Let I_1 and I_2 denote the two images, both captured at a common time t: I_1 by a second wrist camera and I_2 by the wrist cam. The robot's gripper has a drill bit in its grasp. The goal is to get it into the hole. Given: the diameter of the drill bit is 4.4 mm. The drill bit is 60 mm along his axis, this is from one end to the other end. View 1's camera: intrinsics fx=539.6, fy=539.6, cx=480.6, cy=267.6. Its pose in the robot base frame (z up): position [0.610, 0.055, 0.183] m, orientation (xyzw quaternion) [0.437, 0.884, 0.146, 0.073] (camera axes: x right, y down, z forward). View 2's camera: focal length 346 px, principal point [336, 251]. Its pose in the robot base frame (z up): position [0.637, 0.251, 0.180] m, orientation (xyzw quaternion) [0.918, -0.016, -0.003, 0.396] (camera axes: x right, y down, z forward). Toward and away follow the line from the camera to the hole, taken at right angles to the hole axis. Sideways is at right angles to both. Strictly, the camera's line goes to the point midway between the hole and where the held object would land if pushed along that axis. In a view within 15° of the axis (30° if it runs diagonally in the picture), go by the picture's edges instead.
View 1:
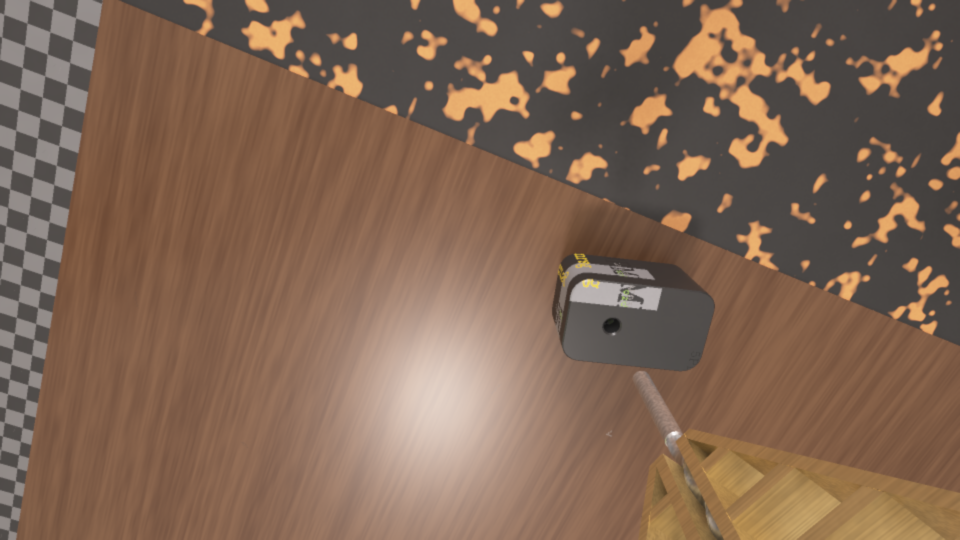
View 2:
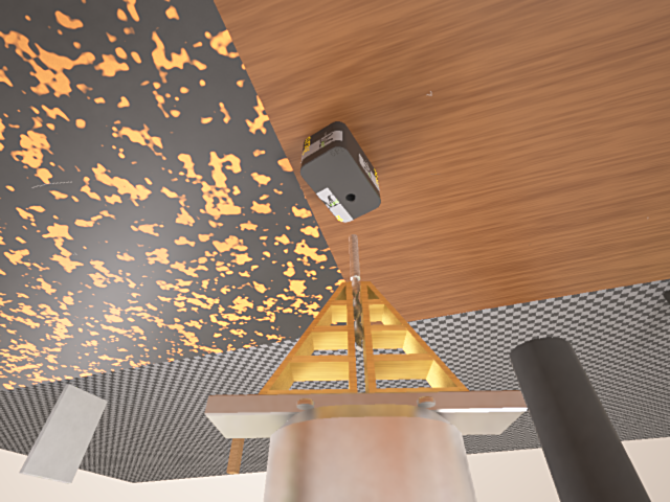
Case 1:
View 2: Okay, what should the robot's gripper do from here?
It's lined up and straight, so push it straight in.
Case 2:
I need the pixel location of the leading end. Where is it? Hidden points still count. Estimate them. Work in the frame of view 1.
[640, 377]
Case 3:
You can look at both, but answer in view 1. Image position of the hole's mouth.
[612, 326]
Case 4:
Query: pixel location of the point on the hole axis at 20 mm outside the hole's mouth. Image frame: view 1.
[628, 356]
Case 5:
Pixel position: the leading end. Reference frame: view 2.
[353, 236]
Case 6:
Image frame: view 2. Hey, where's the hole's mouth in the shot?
[350, 198]
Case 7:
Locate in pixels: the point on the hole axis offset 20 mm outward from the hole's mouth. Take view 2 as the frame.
[352, 222]
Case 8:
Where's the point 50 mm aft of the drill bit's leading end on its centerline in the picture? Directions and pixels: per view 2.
[357, 325]
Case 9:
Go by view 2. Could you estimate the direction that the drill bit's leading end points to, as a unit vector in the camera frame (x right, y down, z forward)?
[-0.01, -0.73, 0.69]
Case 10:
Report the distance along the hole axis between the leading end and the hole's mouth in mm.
31.1 mm
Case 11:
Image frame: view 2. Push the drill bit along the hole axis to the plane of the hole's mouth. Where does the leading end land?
[350, 197]
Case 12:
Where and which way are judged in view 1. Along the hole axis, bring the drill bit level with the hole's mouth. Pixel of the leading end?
[613, 327]
